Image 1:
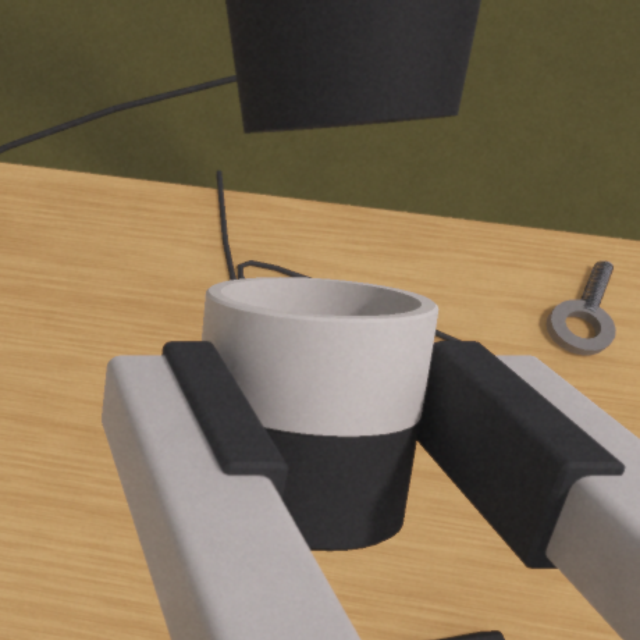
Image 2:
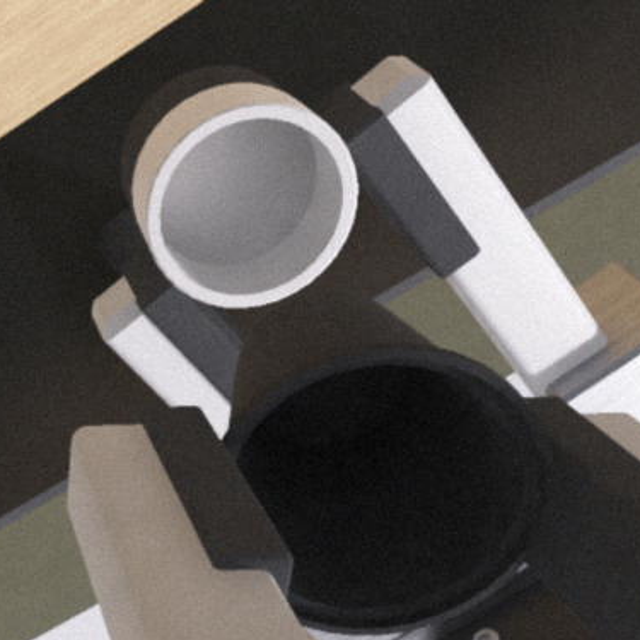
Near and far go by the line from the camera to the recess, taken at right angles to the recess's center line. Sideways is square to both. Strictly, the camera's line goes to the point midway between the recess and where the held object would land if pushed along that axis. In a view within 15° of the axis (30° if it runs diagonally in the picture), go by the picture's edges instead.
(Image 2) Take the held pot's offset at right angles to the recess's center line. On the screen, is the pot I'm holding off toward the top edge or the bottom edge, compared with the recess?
bottom
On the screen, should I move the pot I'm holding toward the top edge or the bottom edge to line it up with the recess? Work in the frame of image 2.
top
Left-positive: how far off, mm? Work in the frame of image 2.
-7.2 mm
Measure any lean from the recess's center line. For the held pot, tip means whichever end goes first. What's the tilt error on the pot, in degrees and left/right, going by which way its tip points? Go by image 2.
6° right
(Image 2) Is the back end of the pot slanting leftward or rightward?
It slants leftward.
